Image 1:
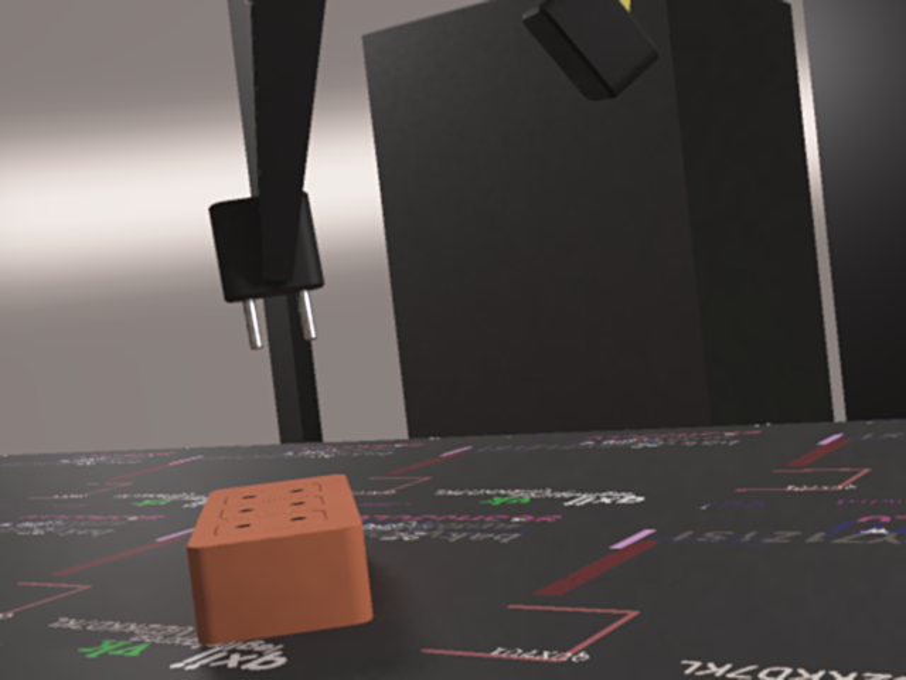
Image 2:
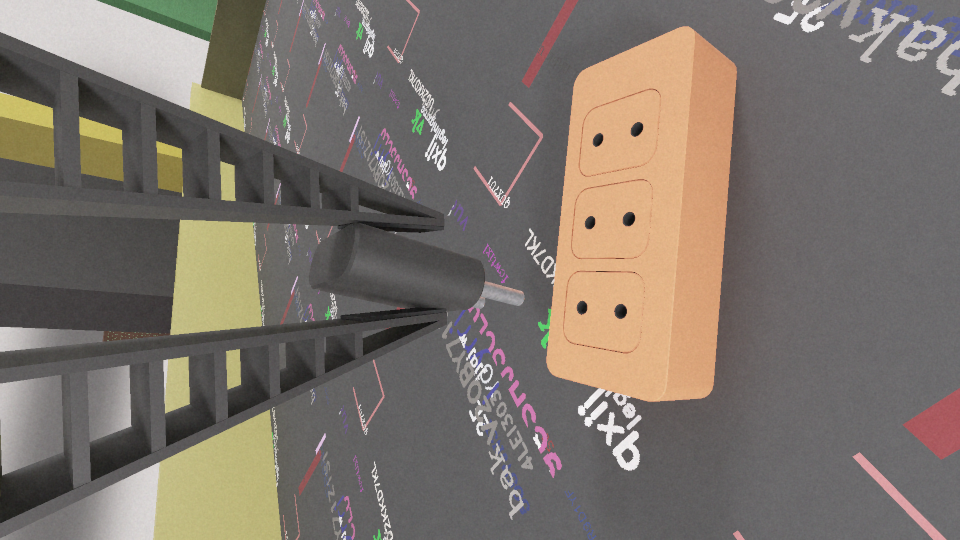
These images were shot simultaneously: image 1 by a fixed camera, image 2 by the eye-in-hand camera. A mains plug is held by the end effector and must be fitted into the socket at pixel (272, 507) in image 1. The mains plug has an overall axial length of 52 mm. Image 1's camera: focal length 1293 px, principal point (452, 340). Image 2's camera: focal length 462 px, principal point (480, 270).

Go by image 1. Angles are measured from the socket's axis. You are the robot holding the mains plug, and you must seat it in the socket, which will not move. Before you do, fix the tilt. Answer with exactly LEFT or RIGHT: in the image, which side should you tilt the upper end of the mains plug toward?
RIGHT

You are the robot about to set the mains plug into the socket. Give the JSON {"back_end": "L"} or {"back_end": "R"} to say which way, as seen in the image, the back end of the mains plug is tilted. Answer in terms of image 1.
{"back_end": "L"}

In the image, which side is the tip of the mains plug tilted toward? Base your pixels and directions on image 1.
Right

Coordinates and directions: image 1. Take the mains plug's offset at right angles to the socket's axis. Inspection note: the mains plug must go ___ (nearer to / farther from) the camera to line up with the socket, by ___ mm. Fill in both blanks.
Farther from, 37.1 mm

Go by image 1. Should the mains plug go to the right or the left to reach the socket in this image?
The left

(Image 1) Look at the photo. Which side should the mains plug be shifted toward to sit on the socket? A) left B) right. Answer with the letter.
A

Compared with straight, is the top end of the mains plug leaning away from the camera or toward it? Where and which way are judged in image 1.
Away

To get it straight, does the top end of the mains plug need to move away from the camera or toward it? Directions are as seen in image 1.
Toward
